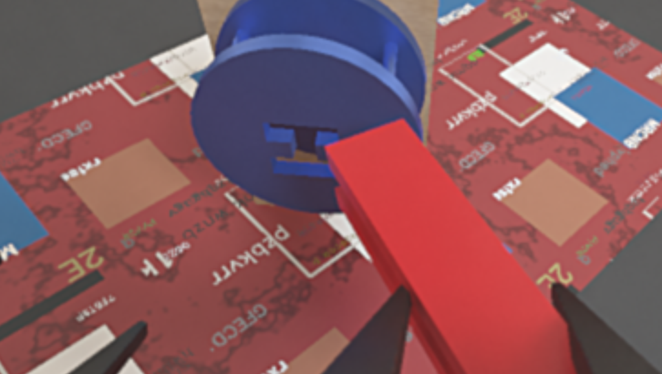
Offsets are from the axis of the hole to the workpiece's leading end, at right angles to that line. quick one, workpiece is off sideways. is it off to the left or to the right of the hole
to the right

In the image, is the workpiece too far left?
No

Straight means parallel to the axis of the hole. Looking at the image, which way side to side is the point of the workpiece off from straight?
Left

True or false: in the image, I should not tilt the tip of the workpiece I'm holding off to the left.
True

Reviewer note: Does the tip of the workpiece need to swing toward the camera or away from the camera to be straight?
The tip needs to swing 13° toward the camera.

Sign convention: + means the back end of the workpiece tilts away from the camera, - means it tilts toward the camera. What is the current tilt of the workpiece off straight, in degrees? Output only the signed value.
-13

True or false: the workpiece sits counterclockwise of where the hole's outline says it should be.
True.

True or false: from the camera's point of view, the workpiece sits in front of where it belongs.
True

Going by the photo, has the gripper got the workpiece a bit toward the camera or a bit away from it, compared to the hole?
A bit toward the camera, 26.2 mm.

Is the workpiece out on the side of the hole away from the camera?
No
